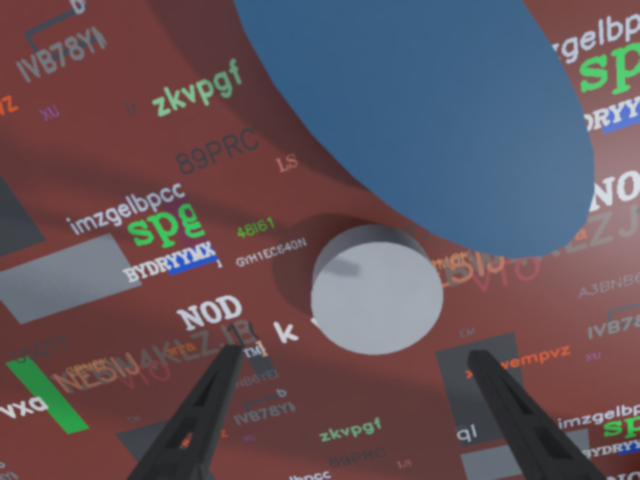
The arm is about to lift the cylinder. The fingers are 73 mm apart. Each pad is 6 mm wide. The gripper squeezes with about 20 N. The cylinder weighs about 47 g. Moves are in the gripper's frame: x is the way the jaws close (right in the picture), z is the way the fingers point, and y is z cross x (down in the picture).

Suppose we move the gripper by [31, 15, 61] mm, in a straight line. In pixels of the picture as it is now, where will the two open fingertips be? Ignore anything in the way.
[334, 295] and [480, 298]

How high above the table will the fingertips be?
-1 mm

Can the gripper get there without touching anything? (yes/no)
no

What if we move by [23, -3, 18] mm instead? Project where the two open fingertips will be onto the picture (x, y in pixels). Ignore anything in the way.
[315, 314] and [514, 318]

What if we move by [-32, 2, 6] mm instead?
[156, 340] and [366, 345]
